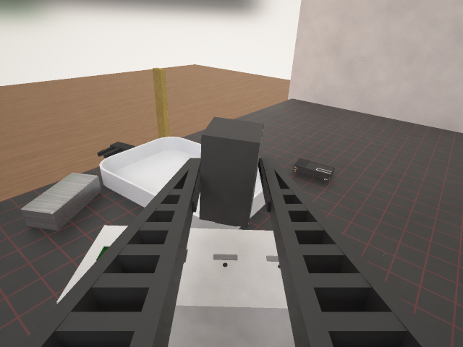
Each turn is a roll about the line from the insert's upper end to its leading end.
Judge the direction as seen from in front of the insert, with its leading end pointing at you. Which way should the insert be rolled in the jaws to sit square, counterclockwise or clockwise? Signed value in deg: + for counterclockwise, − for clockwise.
-10
